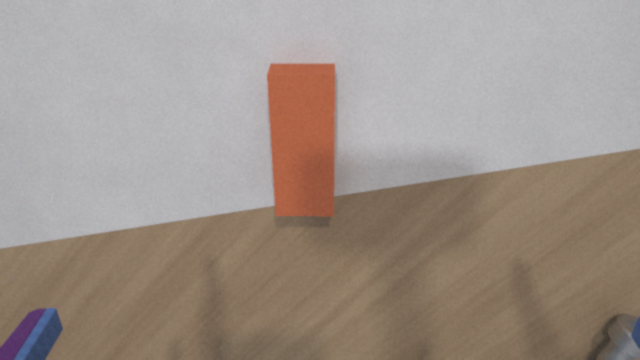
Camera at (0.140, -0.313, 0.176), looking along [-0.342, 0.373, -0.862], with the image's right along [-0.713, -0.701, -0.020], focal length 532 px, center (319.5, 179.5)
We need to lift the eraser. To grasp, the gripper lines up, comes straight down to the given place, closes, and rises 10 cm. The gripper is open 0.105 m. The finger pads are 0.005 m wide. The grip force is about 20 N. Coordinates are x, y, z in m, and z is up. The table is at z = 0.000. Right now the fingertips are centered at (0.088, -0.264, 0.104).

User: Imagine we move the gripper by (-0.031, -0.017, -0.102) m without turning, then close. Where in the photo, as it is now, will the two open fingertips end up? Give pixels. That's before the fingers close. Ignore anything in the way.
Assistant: (287, 131) and (583, 133)

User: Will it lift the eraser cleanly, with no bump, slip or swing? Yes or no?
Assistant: No
